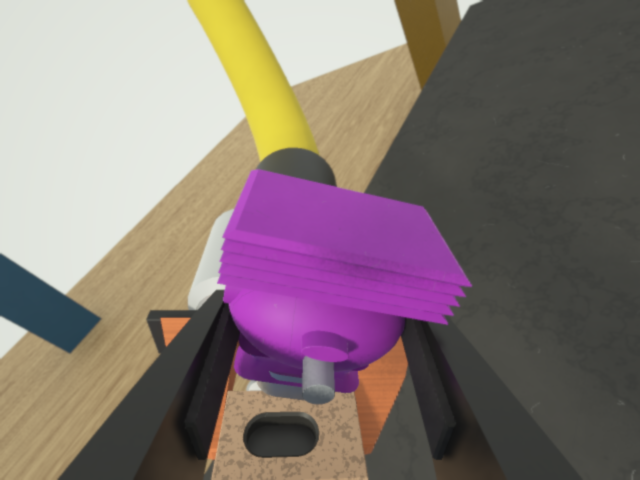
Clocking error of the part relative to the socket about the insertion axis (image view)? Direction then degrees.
CW 2.6 deg
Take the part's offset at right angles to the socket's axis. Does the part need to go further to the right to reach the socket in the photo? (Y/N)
N
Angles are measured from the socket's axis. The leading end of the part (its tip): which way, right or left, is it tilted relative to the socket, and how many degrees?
Left, 10.5°
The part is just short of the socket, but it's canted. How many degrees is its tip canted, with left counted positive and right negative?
+10.5°
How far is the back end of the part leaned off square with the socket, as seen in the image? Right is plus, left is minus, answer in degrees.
10.5°
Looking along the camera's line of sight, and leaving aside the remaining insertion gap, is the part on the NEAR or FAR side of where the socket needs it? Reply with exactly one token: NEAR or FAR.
NEAR
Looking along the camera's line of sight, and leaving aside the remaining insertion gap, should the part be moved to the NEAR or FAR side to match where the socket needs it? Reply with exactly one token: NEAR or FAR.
FAR
